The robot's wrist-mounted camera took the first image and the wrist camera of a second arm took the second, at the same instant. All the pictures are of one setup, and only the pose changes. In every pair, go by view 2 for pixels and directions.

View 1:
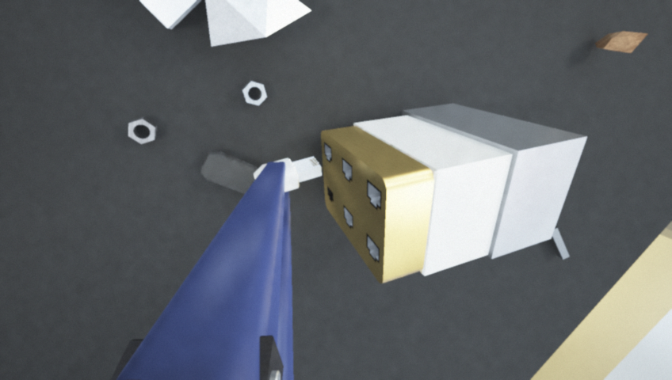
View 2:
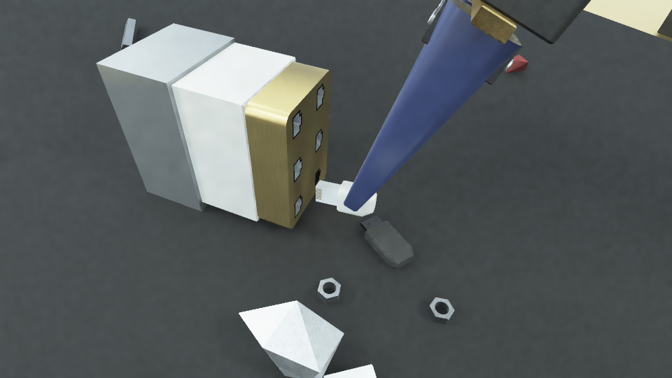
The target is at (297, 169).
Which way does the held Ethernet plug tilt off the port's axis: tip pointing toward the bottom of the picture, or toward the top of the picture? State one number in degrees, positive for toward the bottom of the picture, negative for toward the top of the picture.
5
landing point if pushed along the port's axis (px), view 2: (297, 184)

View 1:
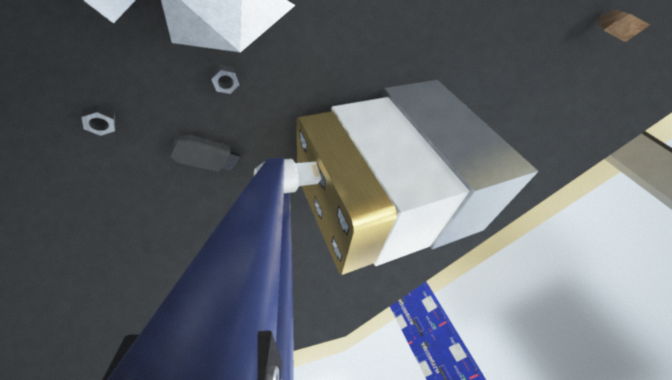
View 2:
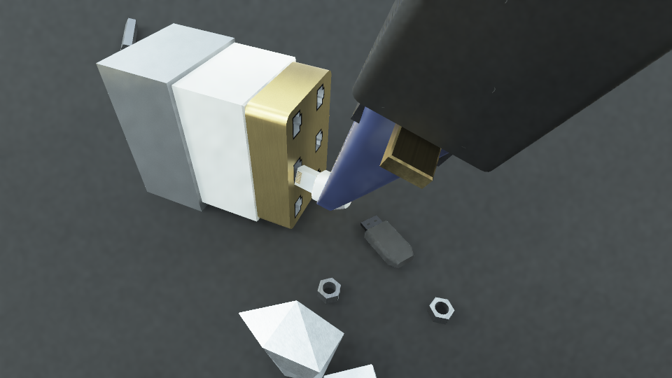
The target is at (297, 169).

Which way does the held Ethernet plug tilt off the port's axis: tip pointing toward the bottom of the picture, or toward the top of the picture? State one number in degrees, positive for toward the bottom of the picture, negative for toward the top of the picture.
-7
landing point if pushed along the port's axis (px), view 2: (297, 174)
